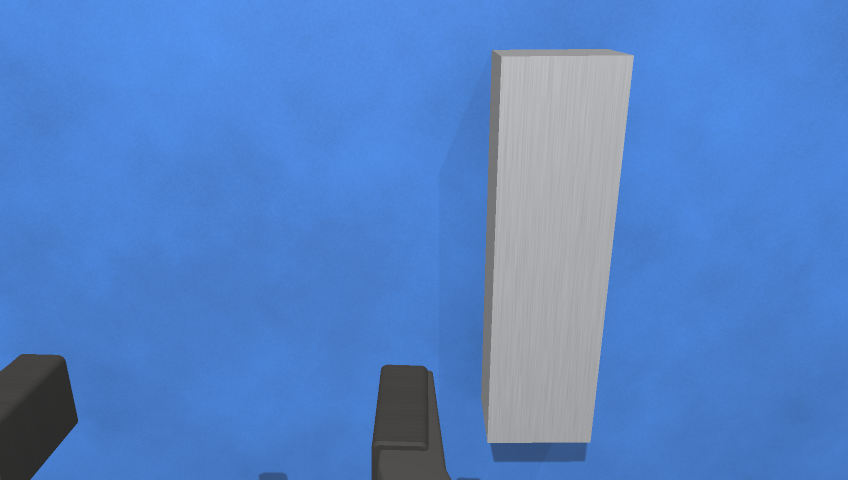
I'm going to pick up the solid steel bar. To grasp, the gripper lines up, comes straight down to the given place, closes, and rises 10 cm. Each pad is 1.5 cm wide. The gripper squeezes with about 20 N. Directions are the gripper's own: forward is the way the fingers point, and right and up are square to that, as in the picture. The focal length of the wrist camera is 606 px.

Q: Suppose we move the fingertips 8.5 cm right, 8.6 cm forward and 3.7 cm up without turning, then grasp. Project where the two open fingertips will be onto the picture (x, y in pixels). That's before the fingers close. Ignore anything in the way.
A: [449, 150] and [653, 157]

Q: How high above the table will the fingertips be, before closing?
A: 1.8 cm

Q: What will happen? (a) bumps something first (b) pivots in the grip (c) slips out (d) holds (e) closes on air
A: b
